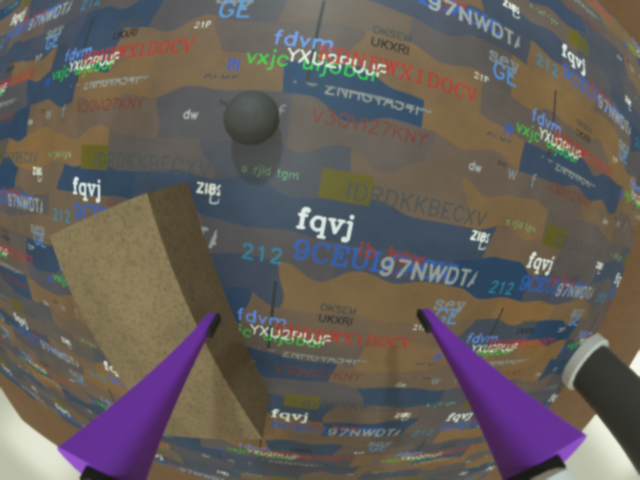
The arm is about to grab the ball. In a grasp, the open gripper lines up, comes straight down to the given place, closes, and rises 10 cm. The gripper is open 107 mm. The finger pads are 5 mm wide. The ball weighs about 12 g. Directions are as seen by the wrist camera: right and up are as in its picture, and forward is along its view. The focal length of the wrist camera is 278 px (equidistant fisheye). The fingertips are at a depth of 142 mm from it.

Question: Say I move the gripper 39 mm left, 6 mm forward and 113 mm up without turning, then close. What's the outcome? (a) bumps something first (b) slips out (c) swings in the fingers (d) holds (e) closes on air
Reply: d

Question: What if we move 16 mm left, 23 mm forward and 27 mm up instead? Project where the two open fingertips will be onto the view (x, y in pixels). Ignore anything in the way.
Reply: (208, 262) and (381, 260)
